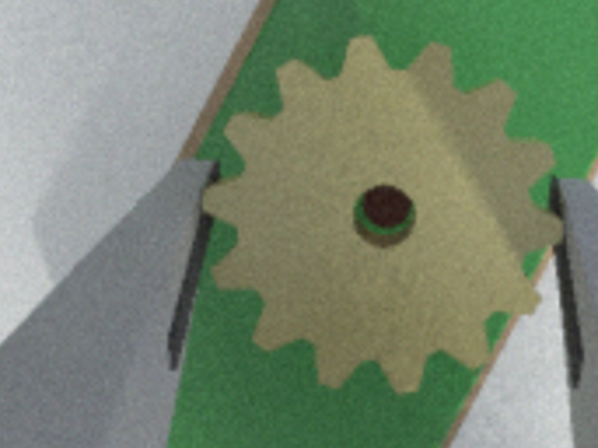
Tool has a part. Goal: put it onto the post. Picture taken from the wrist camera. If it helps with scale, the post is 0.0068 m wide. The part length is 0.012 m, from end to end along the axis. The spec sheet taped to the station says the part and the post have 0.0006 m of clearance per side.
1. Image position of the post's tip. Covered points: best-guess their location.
[386, 204]
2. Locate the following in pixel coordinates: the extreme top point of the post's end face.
[386, 179]
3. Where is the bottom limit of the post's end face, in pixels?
[387, 228]
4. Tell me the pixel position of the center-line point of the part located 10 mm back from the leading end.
[384, 214]
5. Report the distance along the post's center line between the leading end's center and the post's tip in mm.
Unclear from nearly end-on: about 0 to 11 mm. A side view would help.
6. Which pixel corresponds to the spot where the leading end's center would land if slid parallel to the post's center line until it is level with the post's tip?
[384, 205]
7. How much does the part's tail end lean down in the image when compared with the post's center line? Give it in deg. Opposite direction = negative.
0
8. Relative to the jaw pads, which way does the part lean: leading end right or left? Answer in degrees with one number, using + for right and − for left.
0
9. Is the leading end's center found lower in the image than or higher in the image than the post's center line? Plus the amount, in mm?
0 mm
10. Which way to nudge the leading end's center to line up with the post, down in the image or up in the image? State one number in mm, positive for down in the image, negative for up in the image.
0
